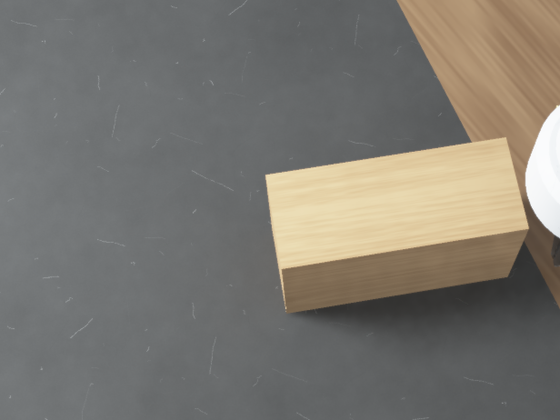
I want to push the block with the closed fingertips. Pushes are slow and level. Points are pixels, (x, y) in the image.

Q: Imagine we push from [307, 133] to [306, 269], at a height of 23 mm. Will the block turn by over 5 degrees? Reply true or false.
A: true
